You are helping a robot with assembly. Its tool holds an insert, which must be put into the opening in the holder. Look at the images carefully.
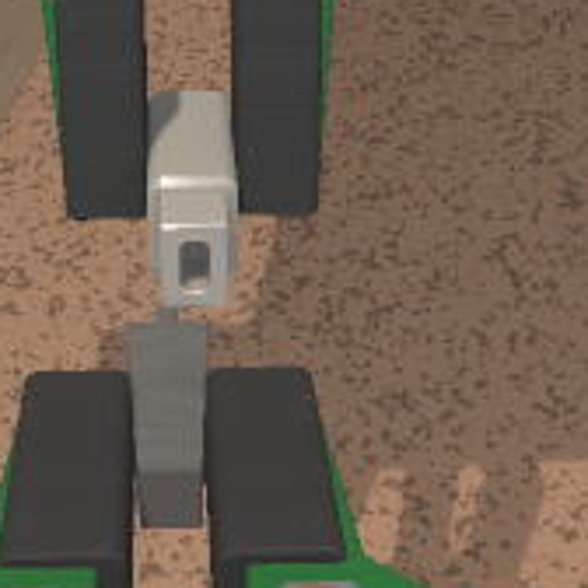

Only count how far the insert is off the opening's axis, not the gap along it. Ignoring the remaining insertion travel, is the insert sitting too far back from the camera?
Yes.
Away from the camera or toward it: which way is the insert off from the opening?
away
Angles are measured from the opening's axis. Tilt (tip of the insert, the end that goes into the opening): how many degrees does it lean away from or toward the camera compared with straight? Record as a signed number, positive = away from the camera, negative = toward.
3°
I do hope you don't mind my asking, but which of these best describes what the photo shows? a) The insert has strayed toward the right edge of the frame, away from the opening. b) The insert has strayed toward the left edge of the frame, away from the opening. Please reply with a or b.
b
